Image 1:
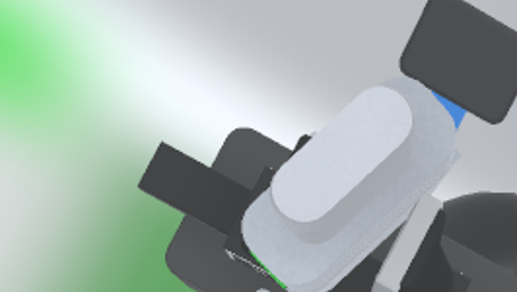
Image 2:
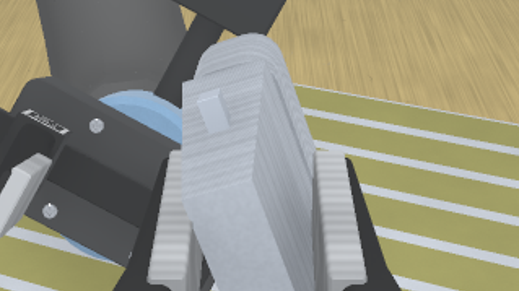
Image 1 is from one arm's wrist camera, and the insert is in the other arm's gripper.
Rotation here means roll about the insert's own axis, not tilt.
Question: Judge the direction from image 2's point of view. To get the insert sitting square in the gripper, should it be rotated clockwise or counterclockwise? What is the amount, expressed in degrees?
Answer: Clockwise, 19 degrees
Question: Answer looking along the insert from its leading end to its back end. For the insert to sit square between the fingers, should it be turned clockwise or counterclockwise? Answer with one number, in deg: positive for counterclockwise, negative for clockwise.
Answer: +19
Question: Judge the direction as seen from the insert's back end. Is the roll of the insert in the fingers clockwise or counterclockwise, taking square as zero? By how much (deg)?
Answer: Counterclockwise, 19 degrees
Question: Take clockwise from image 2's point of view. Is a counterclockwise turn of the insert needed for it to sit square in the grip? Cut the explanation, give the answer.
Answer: No
